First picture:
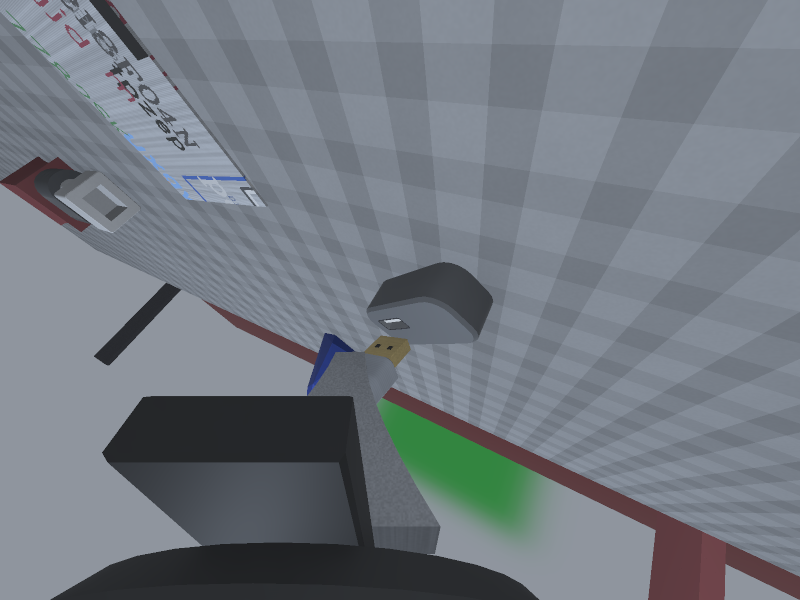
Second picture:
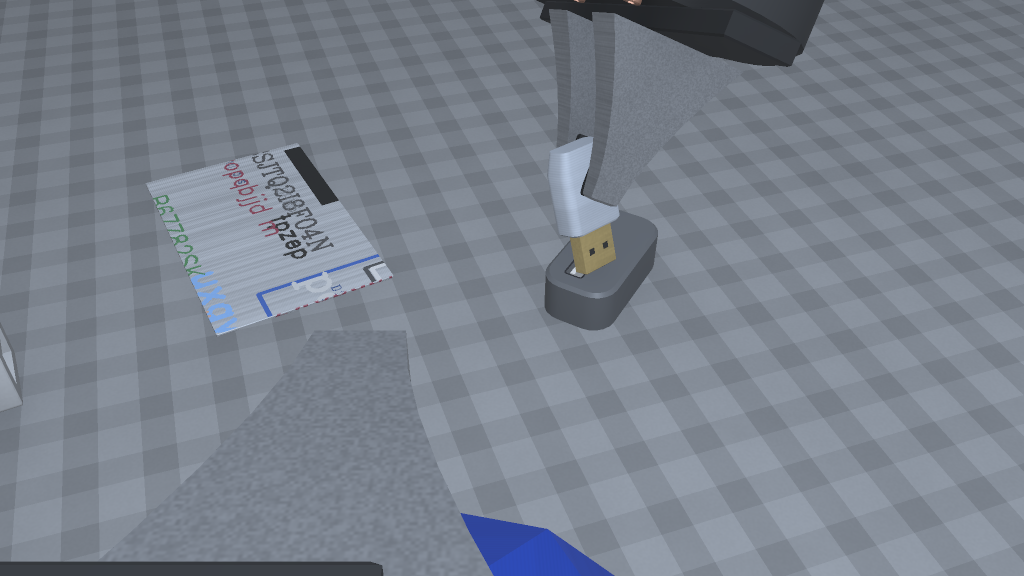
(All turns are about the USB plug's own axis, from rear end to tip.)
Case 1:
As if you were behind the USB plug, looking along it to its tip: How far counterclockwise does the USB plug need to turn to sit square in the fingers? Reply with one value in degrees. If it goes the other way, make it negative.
-21
